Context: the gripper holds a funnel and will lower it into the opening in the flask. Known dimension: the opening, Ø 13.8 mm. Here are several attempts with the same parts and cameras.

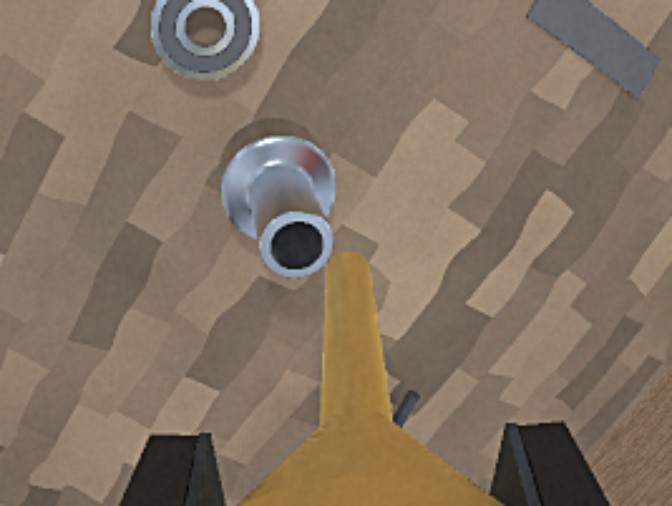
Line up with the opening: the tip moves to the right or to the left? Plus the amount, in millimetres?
left, 9.0 mm
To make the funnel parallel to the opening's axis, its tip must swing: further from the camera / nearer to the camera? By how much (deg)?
further, 1 degree
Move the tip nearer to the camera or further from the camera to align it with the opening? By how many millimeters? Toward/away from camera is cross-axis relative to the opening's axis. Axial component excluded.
further, 5.5 mm
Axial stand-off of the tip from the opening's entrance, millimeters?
28.4 mm

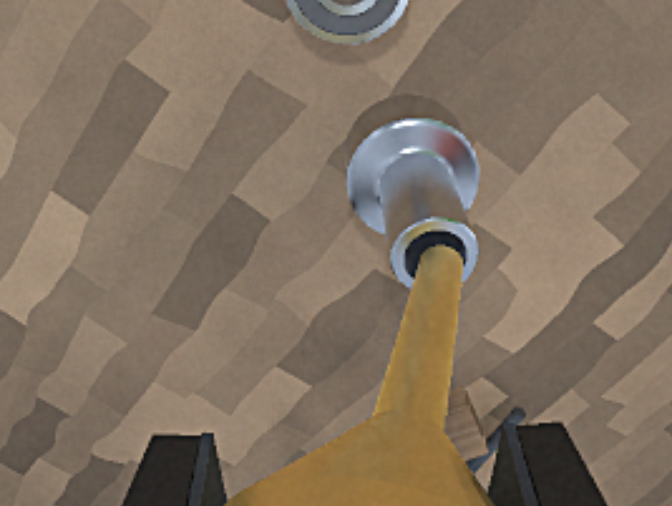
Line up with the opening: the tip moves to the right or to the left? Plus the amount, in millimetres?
left, 0.9 mm
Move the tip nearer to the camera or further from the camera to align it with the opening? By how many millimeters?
nearer, 0.4 mm
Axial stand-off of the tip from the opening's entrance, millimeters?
2.2 mm

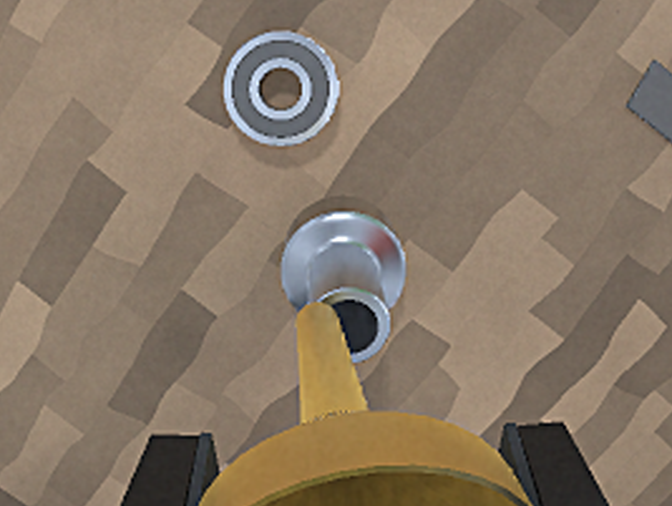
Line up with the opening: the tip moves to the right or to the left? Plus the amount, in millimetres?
right, 7.0 mm
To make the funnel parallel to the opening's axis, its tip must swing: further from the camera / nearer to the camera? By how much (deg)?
0 degrees
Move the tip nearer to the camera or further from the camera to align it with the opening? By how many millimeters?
further, 3.4 mm
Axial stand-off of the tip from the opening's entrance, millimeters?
3.6 mm

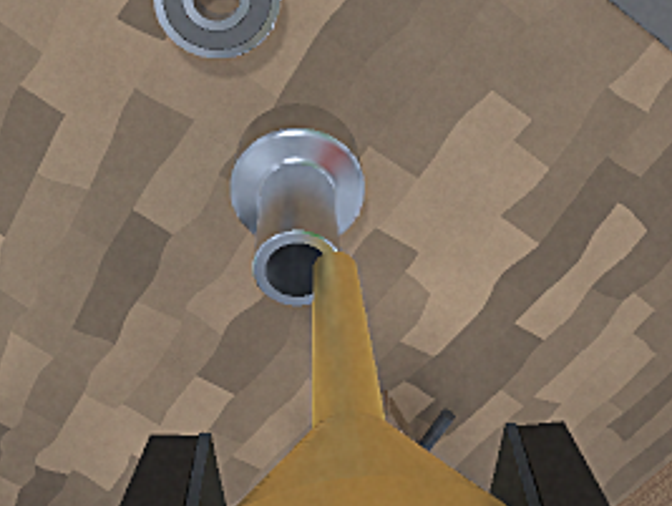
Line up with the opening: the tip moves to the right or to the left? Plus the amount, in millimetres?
left, 7.9 mm
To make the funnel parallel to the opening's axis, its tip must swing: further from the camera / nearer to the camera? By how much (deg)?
0 degrees
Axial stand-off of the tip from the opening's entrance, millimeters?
0.2 mm

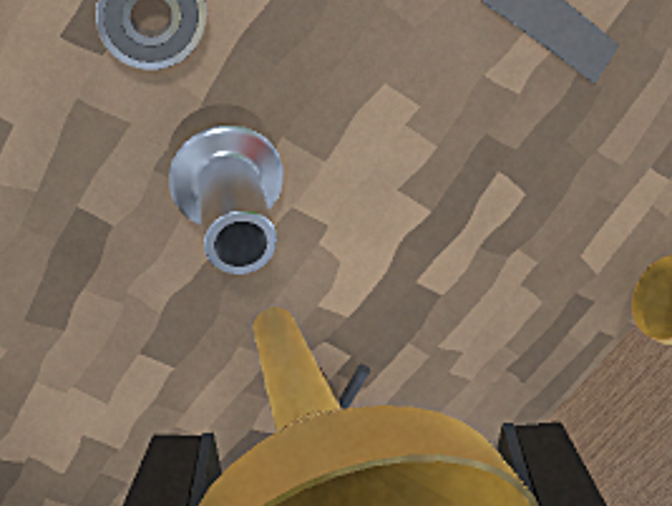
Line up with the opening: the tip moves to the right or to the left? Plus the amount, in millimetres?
left, 3.0 mm
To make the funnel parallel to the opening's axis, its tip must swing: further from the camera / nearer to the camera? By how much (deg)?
nearer, 16 degrees
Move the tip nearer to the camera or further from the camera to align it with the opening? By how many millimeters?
nearer, 3.2 mm
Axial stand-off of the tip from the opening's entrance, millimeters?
31.0 mm

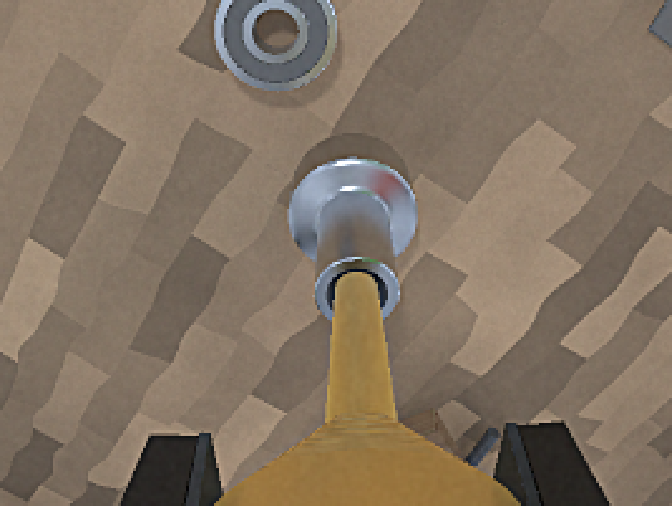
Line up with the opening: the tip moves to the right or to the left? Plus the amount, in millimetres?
right, 0.1 mm
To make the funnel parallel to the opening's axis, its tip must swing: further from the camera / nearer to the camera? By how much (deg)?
nearer, 4 degrees
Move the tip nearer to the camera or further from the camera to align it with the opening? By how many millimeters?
further, 3.3 mm
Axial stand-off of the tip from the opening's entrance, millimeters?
3.3 mm

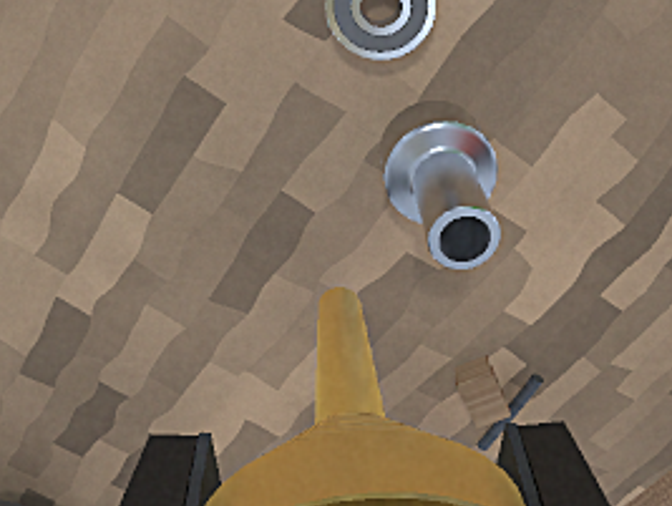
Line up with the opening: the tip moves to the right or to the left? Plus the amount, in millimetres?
right, 32.0 mm
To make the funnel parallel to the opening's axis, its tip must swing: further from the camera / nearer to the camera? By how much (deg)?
nearer, 10 degrees
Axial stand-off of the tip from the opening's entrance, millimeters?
26.6 mm

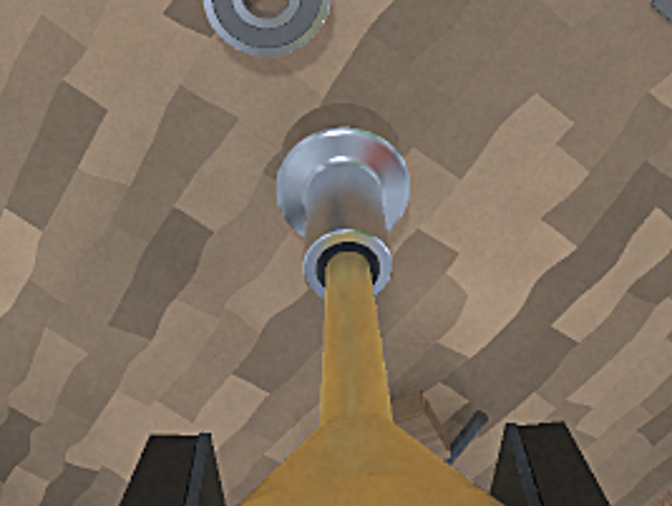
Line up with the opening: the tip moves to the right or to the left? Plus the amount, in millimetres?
0.0 mm
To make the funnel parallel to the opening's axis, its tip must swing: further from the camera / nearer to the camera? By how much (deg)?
0 degrees
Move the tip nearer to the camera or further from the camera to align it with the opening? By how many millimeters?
0.0 mm
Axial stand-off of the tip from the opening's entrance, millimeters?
0.1 mm
